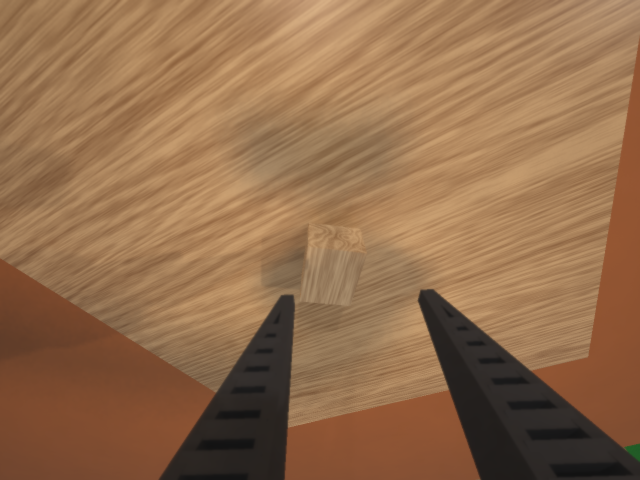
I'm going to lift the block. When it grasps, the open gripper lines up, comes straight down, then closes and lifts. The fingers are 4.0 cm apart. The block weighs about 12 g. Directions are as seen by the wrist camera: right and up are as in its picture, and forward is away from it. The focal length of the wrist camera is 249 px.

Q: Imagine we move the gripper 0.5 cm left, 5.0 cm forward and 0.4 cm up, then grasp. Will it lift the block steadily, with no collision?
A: Yes.

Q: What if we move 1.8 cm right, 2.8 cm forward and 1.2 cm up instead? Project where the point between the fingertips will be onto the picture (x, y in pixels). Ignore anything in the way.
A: (388, 254)

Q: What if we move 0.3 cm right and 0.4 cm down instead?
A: (366, 309)
